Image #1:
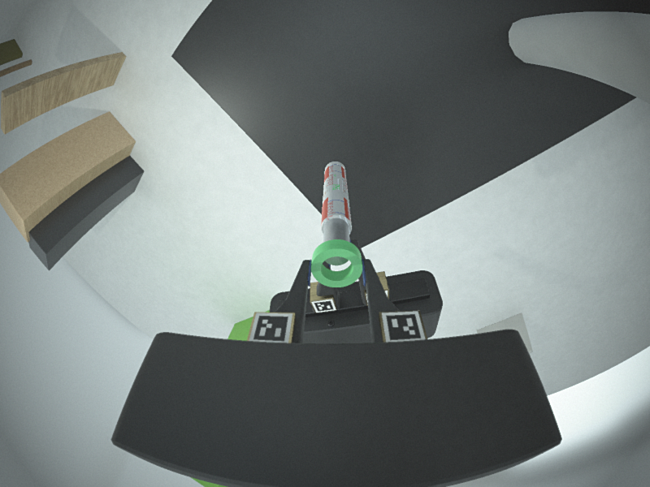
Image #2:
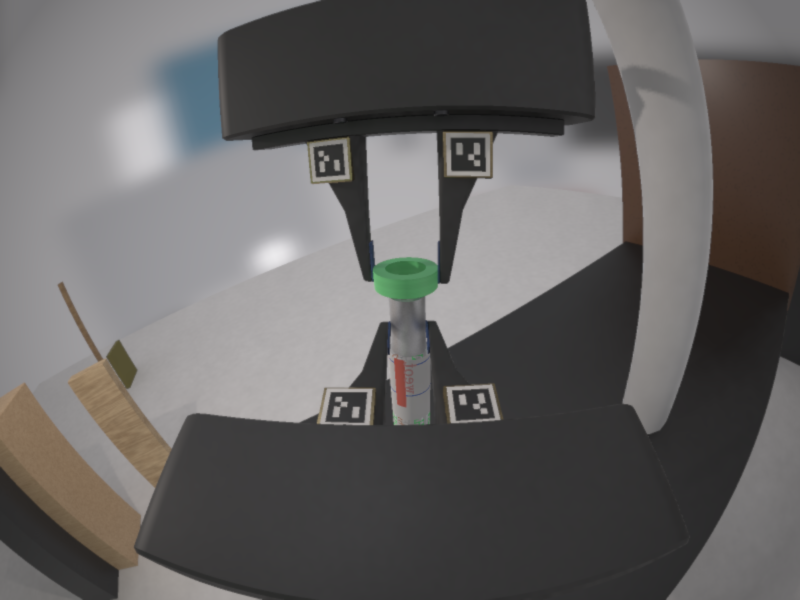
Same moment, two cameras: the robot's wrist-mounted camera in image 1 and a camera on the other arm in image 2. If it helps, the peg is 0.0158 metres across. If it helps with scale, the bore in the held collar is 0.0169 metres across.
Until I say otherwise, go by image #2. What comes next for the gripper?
It's lined up and straight, so guide it straight on.
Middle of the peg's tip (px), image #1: (336, 254)
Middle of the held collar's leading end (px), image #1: (336, 259)
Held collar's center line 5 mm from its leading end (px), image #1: (336, 265)
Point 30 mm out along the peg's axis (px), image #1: (337, 293)
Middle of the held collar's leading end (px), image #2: (406, 285)
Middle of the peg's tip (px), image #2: (406, 293)
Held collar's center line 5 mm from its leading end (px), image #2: (405, 274)
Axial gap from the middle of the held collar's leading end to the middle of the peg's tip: 3.8 mm
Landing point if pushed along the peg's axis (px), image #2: (406, 294)
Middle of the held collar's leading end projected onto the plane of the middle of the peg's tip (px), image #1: (336, 255)
